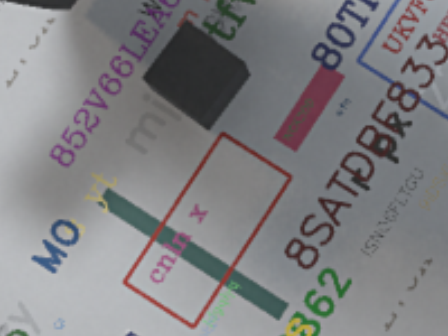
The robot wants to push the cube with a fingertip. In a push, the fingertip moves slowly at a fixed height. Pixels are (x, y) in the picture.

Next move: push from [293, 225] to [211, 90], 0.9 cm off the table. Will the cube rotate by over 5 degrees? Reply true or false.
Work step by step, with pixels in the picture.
In the picture, it goes mostly up.
The center of mass is at [197, 76].
The push's line passes through the center of mass.
Pushing up, through the center of mass, slides it with almost no turn.
Answer: false
